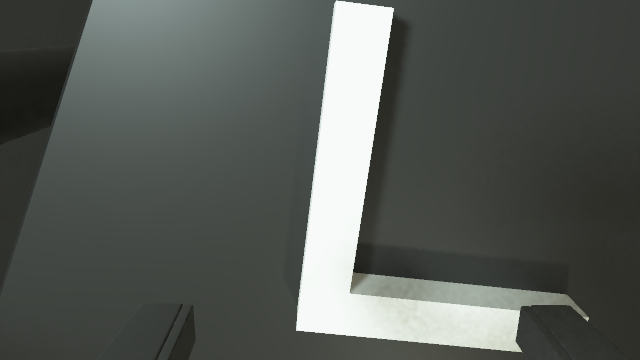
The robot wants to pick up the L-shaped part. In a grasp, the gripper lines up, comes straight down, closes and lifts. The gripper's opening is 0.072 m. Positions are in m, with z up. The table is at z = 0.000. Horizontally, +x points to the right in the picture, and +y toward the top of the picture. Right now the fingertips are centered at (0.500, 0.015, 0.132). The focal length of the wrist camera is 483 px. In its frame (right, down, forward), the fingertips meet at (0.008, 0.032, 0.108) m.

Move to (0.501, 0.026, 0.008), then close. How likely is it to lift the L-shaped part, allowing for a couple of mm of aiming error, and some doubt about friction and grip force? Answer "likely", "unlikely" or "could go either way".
likely

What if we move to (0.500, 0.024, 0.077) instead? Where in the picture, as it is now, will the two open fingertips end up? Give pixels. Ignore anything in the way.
(232, 200) and (452, 202)

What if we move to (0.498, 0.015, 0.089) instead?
(221, 241) and (454, 242)
